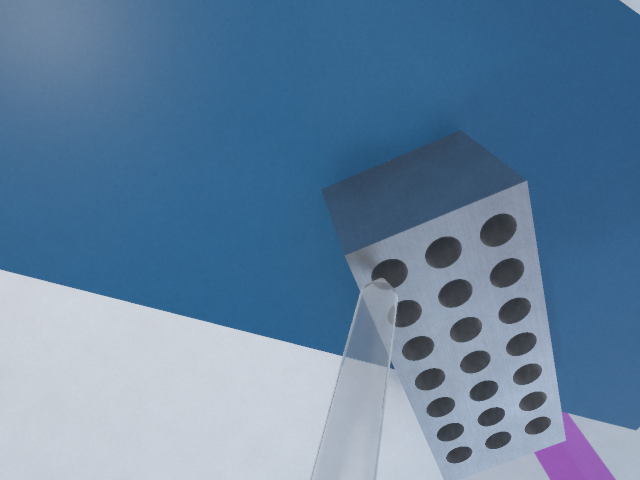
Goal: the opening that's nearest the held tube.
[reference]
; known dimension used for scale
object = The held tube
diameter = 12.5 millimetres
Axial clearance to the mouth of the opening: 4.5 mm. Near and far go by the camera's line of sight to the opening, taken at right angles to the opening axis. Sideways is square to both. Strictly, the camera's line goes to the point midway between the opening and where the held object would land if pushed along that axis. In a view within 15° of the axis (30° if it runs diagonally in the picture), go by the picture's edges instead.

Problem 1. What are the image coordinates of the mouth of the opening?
(389, 274)
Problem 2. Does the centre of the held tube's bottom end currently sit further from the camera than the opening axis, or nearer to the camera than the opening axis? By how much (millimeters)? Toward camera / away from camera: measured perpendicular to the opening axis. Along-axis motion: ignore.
2 mm nearer
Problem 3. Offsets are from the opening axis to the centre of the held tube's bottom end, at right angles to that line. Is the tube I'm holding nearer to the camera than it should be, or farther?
It's nearer than it should be.
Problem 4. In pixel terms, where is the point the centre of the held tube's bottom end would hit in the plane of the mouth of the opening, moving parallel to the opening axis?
(378, 274)
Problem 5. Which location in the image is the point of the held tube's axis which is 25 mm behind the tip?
(373, 321)
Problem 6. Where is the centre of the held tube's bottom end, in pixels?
(381, 281)
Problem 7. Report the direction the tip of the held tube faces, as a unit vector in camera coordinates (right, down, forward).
[0.21, -0.39, 0.90]
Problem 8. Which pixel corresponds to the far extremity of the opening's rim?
(395, 287)
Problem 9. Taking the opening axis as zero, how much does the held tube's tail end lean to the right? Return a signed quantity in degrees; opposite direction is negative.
-16
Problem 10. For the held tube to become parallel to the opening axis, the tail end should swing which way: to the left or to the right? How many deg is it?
16° right
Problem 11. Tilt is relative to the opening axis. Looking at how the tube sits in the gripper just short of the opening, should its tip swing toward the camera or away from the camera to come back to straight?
Its tip should swing 16° toward the camera.
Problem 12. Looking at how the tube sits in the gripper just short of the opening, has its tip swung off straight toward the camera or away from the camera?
Its tip has swung 16° away from the camera.
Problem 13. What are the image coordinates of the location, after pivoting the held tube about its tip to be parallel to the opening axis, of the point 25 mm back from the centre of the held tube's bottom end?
(403, 330)
